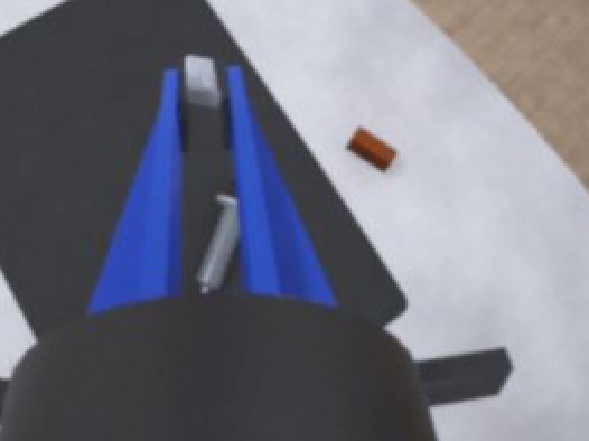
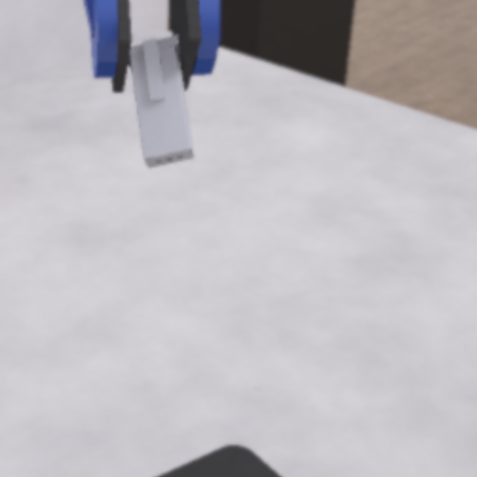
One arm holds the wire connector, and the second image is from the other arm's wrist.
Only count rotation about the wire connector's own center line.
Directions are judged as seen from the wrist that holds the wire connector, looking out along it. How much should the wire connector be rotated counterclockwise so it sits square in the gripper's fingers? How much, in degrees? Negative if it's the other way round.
+18
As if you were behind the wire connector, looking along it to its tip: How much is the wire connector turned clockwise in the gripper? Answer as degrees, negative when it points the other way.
+18
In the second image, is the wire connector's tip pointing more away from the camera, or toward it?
toward
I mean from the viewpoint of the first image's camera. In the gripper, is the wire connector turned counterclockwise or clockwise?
clockwise
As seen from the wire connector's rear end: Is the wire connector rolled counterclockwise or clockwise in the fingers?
clockwise
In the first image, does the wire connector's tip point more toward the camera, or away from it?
away
